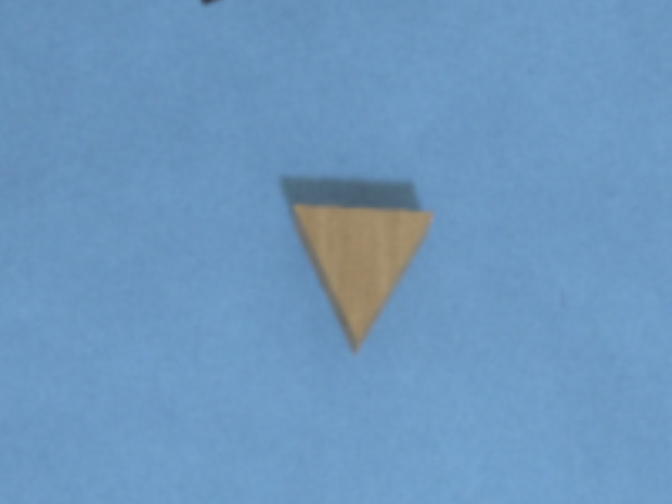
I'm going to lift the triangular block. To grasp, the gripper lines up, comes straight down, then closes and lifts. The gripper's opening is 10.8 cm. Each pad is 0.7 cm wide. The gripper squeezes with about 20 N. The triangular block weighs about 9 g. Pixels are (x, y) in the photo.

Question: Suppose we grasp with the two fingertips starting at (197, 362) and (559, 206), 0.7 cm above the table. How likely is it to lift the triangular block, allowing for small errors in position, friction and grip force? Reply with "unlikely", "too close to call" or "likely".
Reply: too close to call
